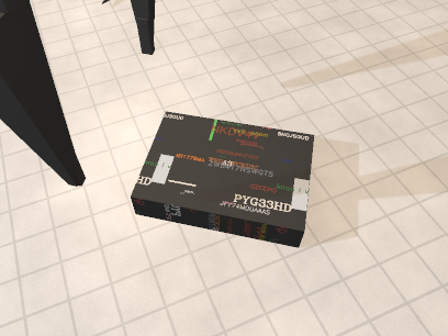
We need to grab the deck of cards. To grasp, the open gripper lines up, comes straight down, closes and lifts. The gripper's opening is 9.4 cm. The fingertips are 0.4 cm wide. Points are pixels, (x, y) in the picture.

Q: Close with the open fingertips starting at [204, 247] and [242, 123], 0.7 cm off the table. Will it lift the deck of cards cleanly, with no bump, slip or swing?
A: Yes
